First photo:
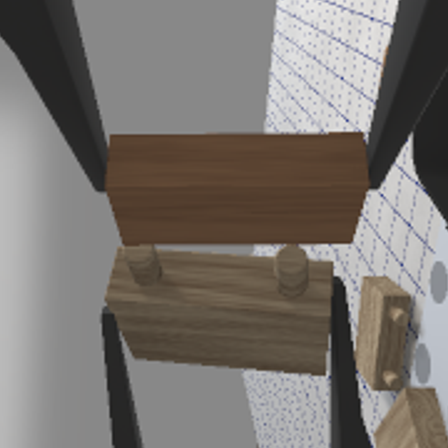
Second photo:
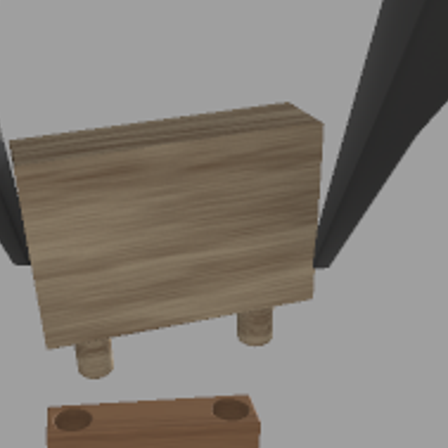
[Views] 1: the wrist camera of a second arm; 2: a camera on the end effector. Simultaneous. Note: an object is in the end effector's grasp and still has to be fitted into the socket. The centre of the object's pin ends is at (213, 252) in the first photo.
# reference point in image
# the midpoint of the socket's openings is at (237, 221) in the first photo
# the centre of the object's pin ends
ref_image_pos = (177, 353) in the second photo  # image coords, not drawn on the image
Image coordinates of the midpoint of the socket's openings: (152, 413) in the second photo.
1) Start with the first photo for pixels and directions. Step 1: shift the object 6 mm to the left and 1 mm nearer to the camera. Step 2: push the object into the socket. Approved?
Not yet. That move goes the wrong way. Tilt the object's rear end 4° to the left and 5° further from the camera, pivoting on its leading end. Twist it 7° clockwise, as seen from its rear end. Move the object 6 mm to the right and 1 mm nearer to the camera. Then push it straight in.
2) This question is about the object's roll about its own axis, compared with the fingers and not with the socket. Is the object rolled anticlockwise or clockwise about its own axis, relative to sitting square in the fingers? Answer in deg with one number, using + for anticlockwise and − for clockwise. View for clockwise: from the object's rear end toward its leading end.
15
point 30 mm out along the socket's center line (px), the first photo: (237, 274)
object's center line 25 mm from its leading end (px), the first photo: (222, 297)
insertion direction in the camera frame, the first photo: [-0.02, -0.47, -0.88]
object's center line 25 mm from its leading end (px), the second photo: (172, 266)
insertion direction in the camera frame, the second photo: [0.00, 0.90, 0.43]
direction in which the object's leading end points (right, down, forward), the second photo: [0.07, 0.86, 0.51]
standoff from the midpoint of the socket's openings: 18 mm
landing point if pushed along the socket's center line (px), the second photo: (176, 411)
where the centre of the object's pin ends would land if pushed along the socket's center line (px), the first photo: (211, 220)
